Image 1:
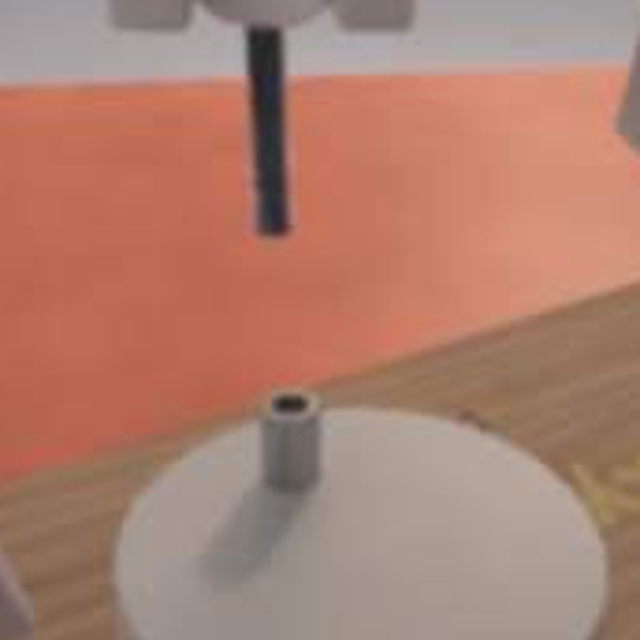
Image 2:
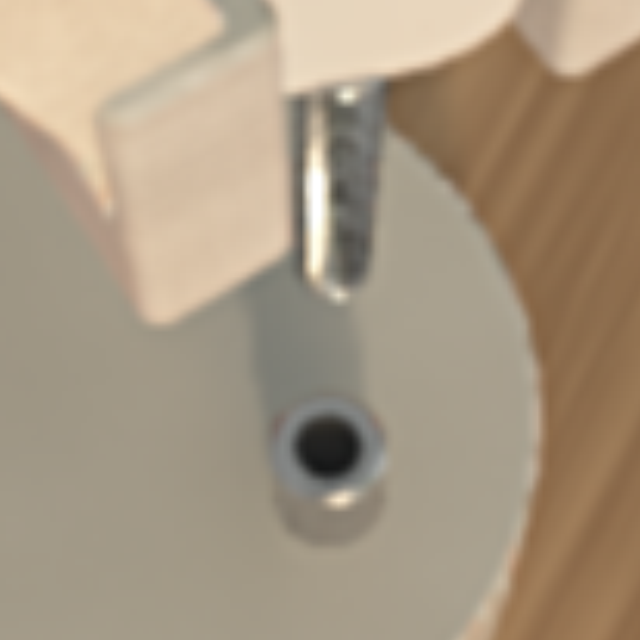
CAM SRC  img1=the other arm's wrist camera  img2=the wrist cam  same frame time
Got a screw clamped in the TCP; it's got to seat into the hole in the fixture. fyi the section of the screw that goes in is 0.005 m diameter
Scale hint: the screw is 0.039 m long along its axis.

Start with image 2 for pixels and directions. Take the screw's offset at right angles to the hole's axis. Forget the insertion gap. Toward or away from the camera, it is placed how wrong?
Too far away from the camera

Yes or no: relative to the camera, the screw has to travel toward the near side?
Yes

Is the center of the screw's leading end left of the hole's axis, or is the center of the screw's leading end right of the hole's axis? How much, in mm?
Right, 1 mm
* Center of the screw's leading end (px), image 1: [273, 231]
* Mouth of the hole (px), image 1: [290, 404]
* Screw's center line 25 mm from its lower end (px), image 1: [264, 36]
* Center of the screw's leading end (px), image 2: [332, 264]
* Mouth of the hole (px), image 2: [327, 446]
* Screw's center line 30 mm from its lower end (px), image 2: [344, 24]
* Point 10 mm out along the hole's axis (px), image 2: [326, 402]
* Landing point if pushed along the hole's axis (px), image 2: [334, 408]
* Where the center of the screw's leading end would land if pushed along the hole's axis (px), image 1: [276, 413]

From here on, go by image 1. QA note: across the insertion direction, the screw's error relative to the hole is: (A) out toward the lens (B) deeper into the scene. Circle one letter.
A

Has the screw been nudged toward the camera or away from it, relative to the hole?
Toward it
